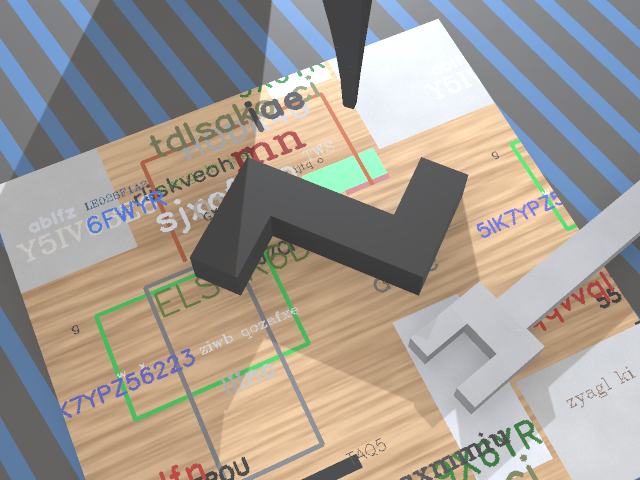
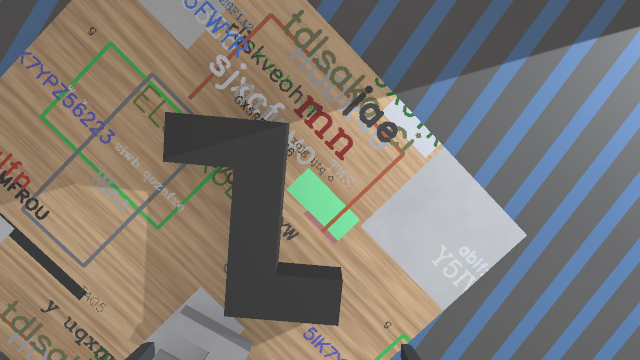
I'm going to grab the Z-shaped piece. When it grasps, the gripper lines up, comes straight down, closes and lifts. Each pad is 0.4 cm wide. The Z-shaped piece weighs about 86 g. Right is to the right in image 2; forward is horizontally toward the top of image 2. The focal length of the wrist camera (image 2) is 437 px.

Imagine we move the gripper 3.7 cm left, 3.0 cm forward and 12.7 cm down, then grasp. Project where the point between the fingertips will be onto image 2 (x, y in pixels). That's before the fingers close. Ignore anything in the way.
[230, 179]

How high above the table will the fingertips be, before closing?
0.6 cm

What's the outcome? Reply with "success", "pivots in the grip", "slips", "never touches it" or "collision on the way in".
success

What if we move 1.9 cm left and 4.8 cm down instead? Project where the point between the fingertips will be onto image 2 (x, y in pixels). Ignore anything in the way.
[238, 284]

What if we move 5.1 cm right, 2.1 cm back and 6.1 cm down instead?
[415, 321]
